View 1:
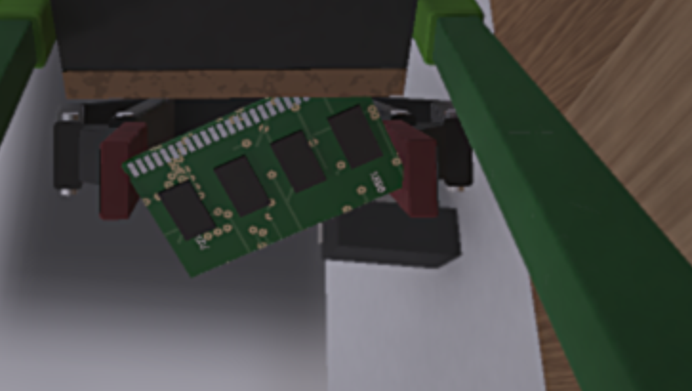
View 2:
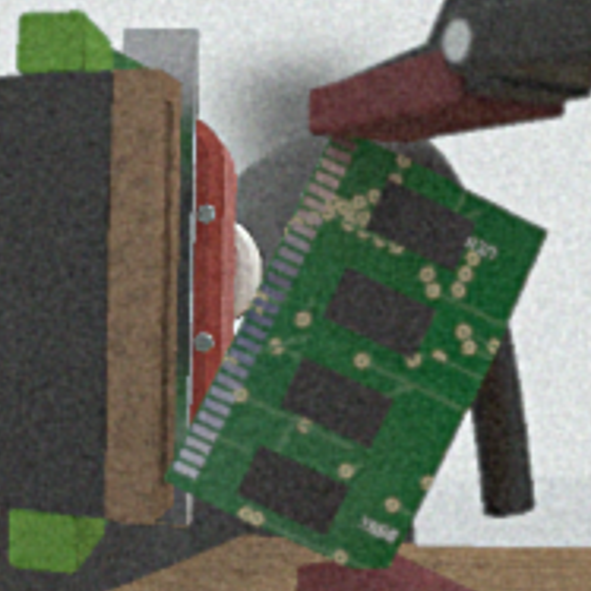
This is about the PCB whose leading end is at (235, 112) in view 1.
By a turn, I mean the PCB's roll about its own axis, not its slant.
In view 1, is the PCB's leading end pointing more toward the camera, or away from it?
Toward
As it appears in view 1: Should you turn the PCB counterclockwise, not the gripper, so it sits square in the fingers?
No
